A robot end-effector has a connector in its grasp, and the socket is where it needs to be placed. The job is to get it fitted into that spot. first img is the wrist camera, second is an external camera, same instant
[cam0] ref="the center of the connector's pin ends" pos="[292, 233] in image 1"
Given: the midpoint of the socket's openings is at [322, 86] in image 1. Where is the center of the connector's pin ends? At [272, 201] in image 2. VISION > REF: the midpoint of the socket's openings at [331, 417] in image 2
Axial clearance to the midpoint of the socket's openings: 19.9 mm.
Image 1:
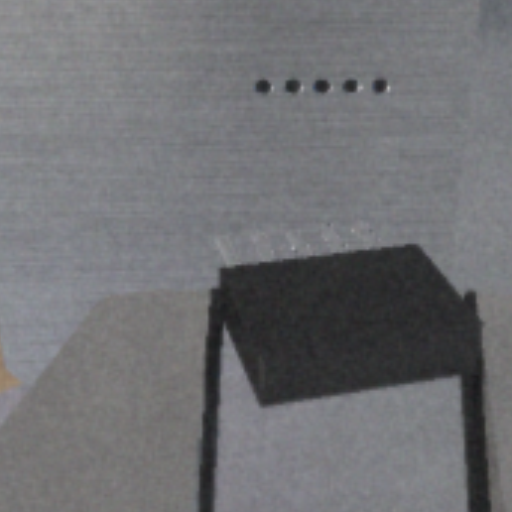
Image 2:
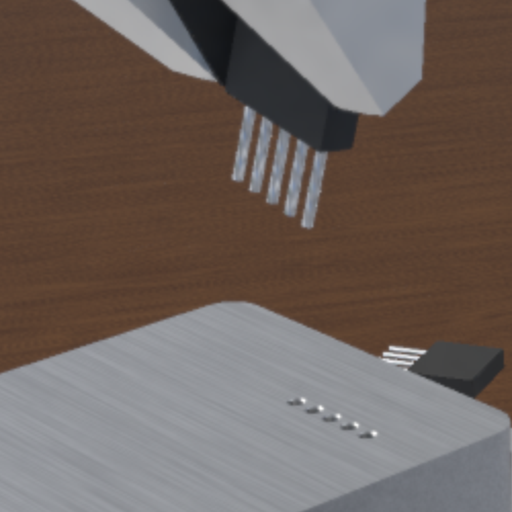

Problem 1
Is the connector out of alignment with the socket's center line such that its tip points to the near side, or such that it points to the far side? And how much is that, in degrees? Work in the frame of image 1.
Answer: far side, 7°

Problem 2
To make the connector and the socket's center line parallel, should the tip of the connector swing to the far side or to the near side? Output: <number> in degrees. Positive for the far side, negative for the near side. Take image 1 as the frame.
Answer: -7

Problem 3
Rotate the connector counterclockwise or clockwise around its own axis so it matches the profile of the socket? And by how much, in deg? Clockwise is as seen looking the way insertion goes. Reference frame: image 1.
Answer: 0°

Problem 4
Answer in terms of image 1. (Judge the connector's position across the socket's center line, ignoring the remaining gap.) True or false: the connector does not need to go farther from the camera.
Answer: True

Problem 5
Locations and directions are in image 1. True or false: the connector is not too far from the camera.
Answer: False

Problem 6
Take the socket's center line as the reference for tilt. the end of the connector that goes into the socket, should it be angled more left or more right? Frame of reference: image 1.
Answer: right

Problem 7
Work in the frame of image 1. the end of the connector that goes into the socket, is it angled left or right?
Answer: left
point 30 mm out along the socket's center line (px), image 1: [364, 290]
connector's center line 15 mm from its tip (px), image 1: [351, 328]
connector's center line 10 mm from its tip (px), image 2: [292, 94]
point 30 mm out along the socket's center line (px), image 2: [311, 94]
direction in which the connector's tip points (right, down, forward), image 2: [-0.21, 0.91, 0.37]
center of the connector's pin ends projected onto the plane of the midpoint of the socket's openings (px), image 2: [286, 411]
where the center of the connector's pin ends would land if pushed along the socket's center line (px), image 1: [276, 107]

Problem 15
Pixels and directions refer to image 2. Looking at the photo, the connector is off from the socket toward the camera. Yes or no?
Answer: No

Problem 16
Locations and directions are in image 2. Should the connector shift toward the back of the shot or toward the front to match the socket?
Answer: Toward the front

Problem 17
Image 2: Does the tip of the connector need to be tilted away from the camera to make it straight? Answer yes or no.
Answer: no

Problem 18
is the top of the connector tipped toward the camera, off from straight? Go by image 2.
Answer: yes
